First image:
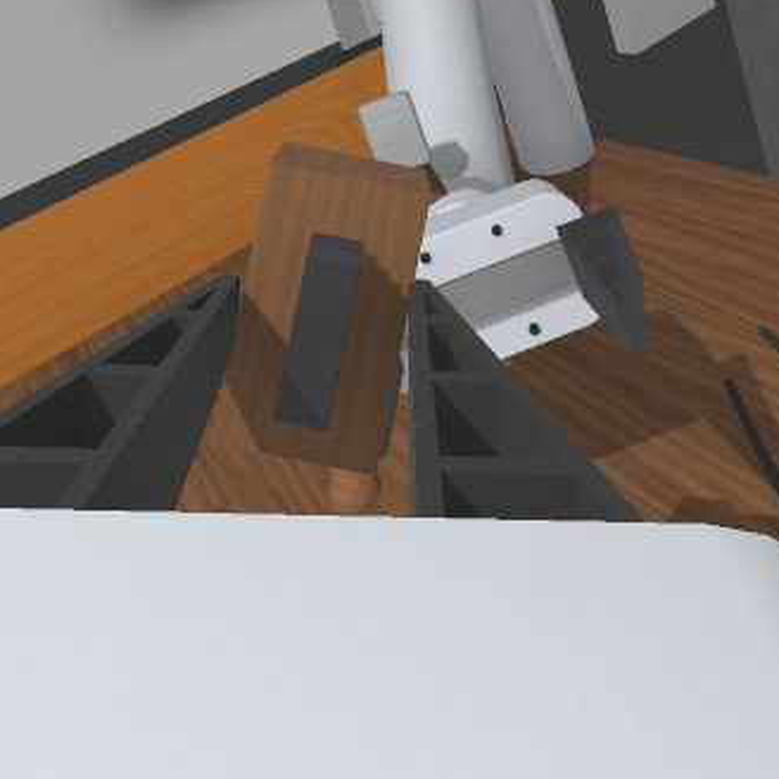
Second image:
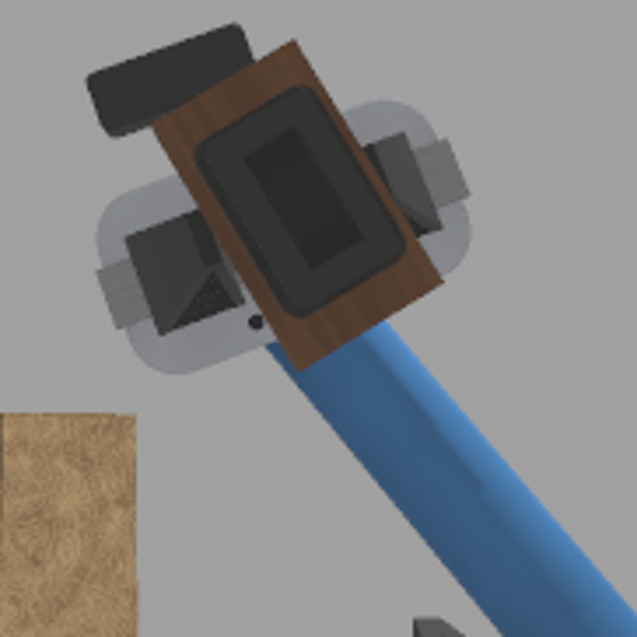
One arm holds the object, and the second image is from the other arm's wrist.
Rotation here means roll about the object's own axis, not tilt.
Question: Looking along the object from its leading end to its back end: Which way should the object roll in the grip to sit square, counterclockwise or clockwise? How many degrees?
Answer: Clockwise, 10.4°
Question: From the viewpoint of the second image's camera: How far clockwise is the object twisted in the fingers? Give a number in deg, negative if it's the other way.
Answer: -10.4
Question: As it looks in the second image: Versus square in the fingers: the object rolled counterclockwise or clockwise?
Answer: Counterclockwise
